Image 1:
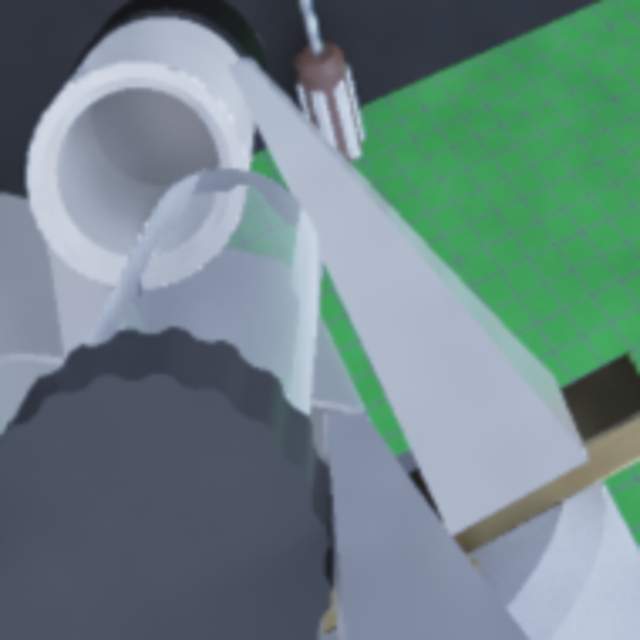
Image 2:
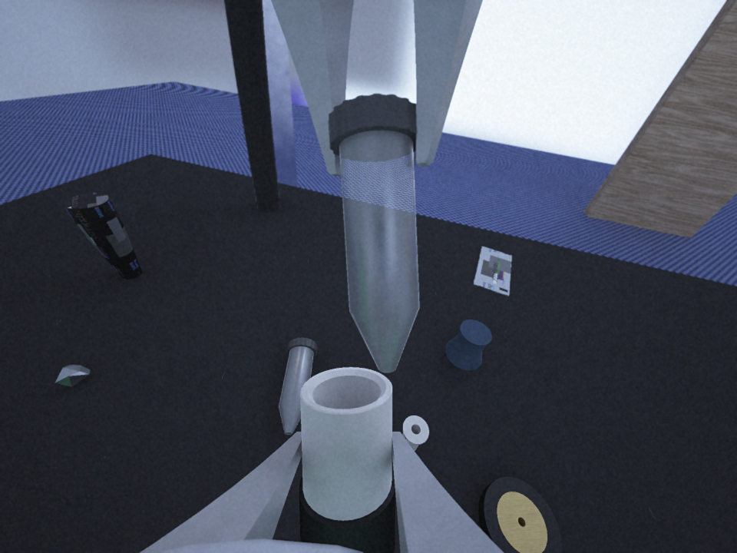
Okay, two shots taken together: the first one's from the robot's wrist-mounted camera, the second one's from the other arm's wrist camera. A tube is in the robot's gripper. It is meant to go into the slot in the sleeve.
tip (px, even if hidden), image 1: x=245, y=205
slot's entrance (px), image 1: x=136, y=175
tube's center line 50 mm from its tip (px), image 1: x=201, y=362
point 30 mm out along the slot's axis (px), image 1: x=108, y=245
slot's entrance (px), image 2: x=347, y=386
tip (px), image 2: x=387, y=369
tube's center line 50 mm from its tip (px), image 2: x=380, y=227
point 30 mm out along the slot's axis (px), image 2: x=346, y=311
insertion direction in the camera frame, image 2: [0.00, 0.99, 0.10]
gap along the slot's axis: 11.2 mm
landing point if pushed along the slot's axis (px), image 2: x=387, y=399
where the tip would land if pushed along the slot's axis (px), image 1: x=248, y=181
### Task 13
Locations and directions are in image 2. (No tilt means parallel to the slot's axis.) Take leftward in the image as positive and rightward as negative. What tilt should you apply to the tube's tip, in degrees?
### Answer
3°
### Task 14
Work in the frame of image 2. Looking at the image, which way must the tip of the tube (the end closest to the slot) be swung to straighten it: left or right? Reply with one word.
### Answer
left
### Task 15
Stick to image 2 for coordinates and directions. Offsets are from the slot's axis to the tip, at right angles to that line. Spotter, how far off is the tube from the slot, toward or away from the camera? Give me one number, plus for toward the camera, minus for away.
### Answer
+9.7 mm
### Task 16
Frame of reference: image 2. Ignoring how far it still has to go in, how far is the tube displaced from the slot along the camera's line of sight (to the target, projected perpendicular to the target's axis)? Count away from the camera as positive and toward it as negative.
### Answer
-9.7 mm
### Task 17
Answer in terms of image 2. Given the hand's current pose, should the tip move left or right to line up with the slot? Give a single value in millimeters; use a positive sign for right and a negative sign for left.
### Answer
-15.1
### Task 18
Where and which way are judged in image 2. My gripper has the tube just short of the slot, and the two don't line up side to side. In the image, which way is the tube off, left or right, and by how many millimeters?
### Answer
Right, 15.1 mm
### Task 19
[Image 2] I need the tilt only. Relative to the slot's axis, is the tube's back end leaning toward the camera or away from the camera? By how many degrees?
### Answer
away, 1 deg
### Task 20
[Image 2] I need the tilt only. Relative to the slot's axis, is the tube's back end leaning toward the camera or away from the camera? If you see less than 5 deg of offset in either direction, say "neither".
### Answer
neither
